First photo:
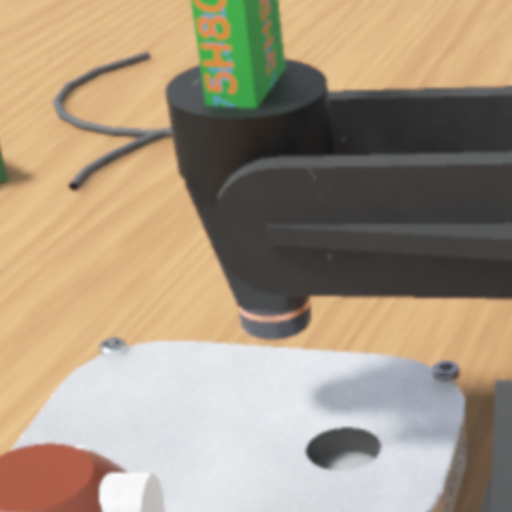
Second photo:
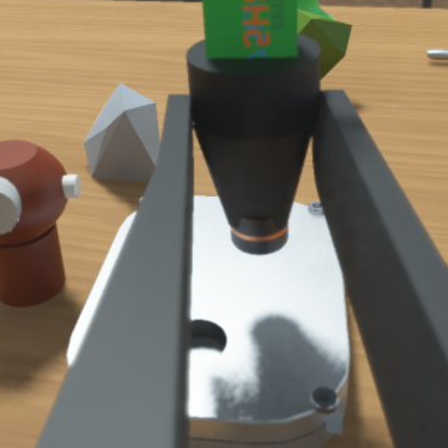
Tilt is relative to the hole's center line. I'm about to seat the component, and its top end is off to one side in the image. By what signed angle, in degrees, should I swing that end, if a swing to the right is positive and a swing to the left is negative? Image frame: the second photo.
2°
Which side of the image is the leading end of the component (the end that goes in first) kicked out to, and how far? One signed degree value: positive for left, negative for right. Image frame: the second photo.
-2°
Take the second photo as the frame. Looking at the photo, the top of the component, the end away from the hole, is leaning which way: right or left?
left
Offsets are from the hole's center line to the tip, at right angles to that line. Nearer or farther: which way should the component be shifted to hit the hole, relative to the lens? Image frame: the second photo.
Nearer
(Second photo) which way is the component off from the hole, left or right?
right
